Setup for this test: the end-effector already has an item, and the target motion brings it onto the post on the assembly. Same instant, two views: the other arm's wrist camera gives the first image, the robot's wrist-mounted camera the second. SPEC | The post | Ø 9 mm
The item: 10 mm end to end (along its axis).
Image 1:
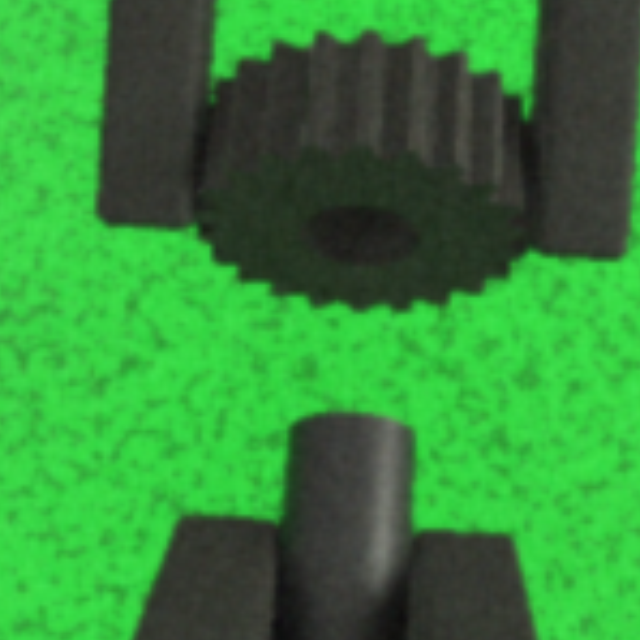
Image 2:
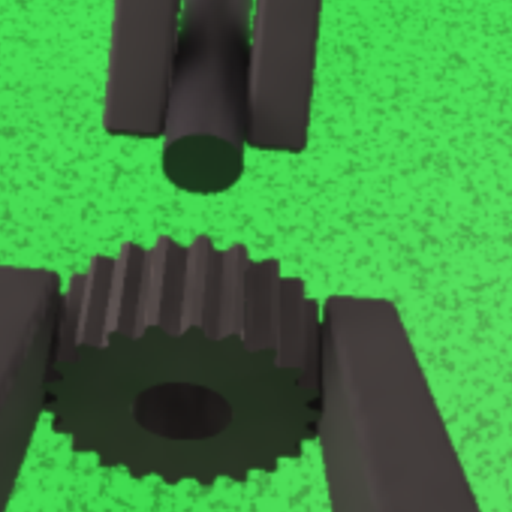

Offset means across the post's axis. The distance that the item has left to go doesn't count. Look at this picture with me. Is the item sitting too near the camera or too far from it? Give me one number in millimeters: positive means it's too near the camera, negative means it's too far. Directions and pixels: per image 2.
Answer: -4.6 mm

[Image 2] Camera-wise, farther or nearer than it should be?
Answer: Farther

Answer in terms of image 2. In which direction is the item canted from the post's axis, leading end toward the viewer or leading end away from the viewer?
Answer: toward
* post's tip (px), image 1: (352, 434)
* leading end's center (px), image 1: (360, 236)
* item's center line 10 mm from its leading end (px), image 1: (368, 128)
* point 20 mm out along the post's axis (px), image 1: (368, 183)
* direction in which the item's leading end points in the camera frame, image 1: [-0.05, 0.86, -0.51]
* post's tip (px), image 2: (202, 164)
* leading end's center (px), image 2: (190, 322)
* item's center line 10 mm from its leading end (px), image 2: (182, 411)
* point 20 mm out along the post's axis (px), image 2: (188, 308)
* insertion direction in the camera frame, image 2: [0.04, -0.62, 0.78]
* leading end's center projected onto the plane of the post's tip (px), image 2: (202, 195)
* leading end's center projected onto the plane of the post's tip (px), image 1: (346, 457)

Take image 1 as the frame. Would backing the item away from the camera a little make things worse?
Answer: Yes

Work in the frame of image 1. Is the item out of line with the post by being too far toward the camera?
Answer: No

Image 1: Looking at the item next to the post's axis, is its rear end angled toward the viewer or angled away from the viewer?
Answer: away
